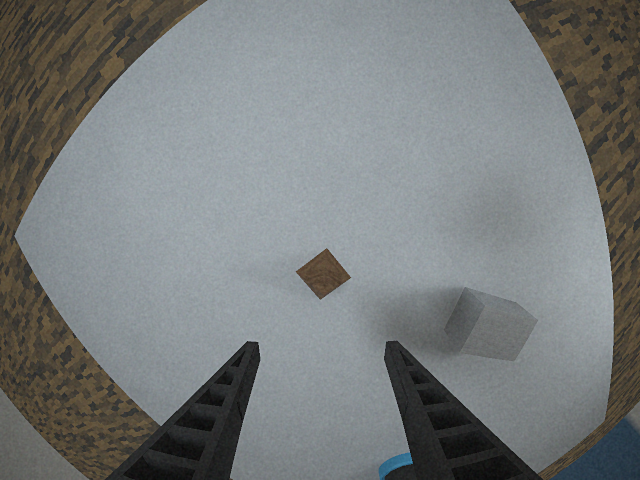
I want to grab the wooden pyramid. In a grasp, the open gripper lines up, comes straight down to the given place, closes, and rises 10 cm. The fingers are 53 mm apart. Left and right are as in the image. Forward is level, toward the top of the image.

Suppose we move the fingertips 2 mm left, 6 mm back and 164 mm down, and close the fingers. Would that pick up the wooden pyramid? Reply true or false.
false

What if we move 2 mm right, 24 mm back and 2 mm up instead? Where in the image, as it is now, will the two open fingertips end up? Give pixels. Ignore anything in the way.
[268, 393] and [384, 392]

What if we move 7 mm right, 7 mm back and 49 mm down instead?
[288, 310] and [379, 310]
